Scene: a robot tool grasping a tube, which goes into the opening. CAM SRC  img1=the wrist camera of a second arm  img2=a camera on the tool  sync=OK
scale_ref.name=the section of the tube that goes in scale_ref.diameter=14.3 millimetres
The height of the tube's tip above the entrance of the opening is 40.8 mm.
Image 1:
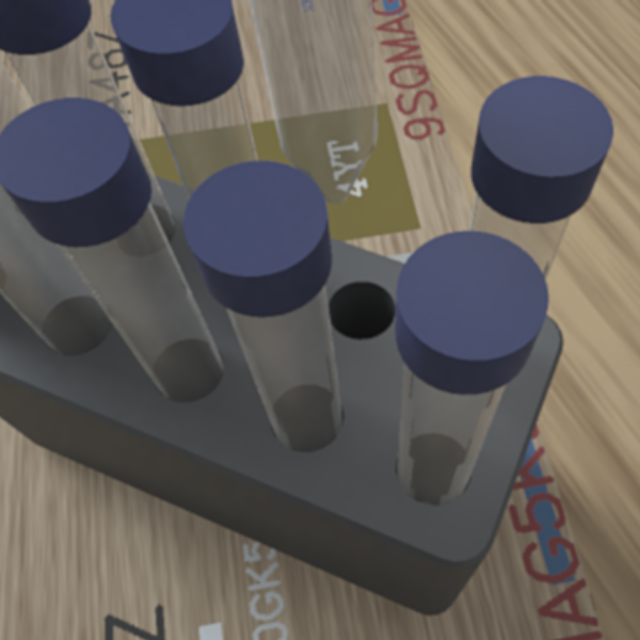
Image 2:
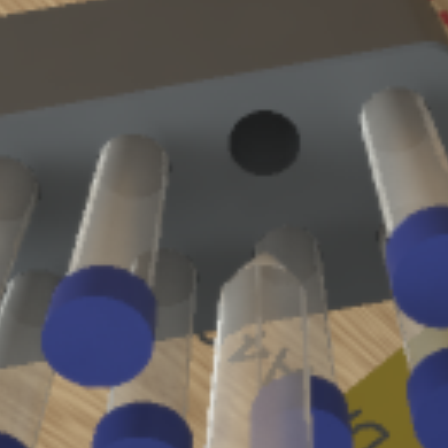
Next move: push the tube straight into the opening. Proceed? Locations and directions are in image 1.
Not yet. Shift the tube 3 mm to the right and 3 mm further from the camera. Then slide it straight in.
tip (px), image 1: (336, 195)
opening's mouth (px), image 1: (361, 309)
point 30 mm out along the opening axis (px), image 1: (357, 222)
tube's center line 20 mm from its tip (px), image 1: (323, 95)
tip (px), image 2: (264, 262)
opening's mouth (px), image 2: (264, 143)
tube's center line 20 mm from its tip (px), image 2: (262, 327)
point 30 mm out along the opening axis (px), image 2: (267, 211)
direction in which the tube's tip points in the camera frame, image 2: [-0.04, -0.43, 0.90]
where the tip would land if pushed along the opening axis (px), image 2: (260, 162)
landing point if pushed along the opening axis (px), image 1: (347, 322)

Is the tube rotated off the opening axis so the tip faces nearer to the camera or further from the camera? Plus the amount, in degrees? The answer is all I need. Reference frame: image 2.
0 degrees
